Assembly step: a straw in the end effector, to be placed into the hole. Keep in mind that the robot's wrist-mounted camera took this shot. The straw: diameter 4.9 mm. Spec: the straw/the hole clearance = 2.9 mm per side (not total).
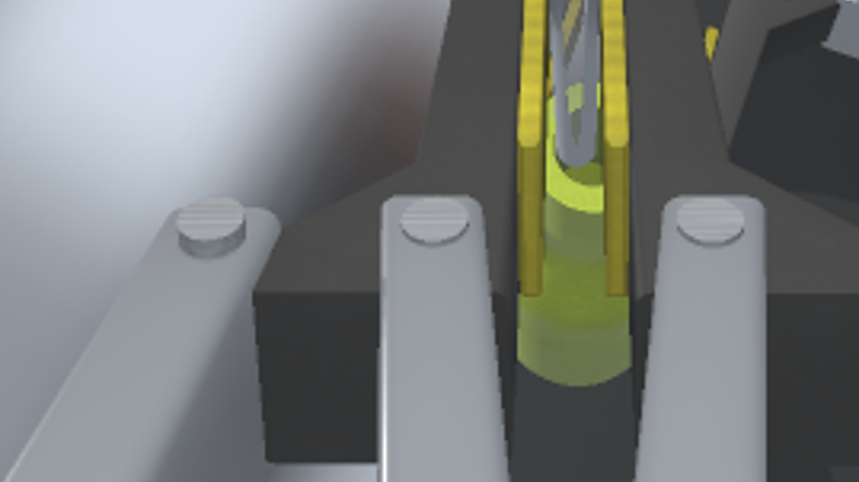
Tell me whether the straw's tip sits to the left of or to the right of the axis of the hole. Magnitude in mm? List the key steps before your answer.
Tip at (576, 147), hole at (593, 145)
Gap along the axis ≈ 17.1 mm
Pushed straight in, it lands at (573, 180)
Its miss has a component of 20.0 px to the left
Scale that way ≈ 7.6 px/mm
Offset = 20.0 / 7.6 = 2.6 mm
Answer: 2.6 mm left
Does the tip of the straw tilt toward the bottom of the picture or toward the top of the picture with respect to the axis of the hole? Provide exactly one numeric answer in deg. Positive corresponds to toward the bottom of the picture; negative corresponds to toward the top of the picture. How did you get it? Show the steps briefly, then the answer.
Tip at (576, 147)
50 mm back along its center line: (574, 15)
If it were straight, that would be at (585, 14)
The difference has a component of 0.1 px toward the bottom of the picture
At about 9.9 px/mm, that's 0.1 / 9.9 = 0.0 mm
Its rear end leans asin(0.0 / 50) = 0° that way
Answer: 0
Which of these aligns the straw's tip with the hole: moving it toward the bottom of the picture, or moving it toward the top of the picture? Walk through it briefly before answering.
Tip at (576, 147), hole at (593, 145)
Gap along the axis ≈ 17.1 mm
Pushed straight in, it lands at (573, 180)
Its miss has a component of 35.0 px toward the bottom of the picture
Scale that way ≈ 7.69 px/mm
Offset = 35.0 / 7.69 = 4.6 mm
Answer: Up
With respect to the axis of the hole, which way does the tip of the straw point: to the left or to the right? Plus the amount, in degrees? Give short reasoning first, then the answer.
Tip at (576, 147)
50 mm back along its center line: (574, 15)
If it were straight, that would be at (585, 14)
The difference has a component of 11.2 px to the left
At about 10.22 px/mm, that's 11.2 / 10.22 = 1.1 mm
Its rear end leans asin(1.1 / 50) = 1° that way, so its tip points to the right
Answer: 1° right
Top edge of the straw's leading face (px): (576, 127)
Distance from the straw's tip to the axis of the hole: 5.3 mm
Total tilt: 1°
